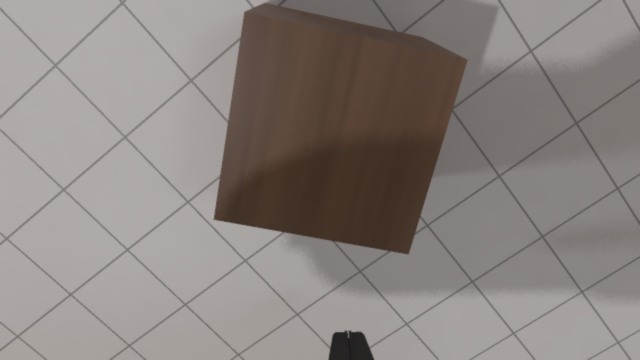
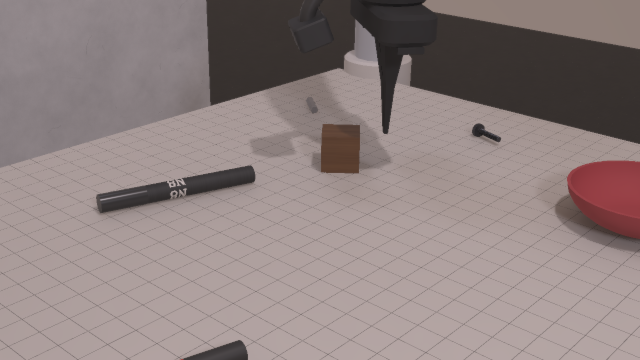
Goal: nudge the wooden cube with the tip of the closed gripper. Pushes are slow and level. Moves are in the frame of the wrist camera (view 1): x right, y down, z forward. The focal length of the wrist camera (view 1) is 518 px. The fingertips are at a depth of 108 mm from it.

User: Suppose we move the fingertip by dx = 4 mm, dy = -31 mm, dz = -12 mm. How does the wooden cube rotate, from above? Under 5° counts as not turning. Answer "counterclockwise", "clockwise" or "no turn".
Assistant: counterclockwise

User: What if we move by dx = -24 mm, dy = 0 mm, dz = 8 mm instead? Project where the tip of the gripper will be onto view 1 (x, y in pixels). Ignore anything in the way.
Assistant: (237, 328)
